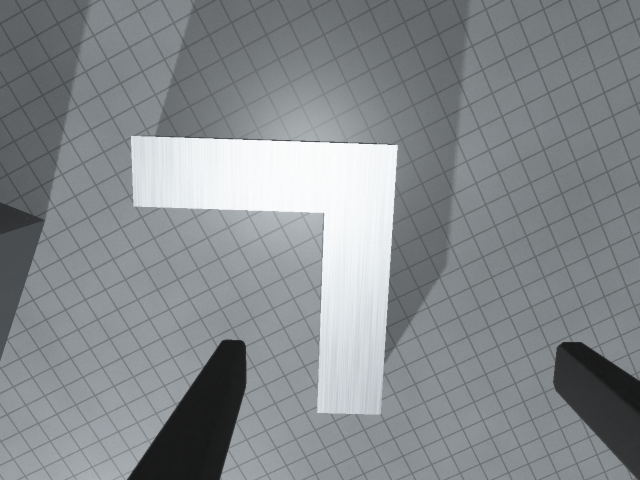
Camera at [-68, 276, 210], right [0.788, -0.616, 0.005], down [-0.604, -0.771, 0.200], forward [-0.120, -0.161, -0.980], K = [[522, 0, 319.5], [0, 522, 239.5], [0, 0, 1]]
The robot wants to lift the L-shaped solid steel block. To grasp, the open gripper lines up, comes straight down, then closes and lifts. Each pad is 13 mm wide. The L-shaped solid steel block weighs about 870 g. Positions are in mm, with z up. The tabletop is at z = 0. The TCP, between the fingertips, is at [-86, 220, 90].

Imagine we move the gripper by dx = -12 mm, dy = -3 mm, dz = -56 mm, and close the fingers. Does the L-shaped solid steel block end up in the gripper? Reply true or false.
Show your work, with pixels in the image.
Open fingertips: [246, 322] and [461, 323]
Their height above the table: 34 mm
Way in: clear.
Between the pads: nothing. They close 7 mm short of it.
Answer: false
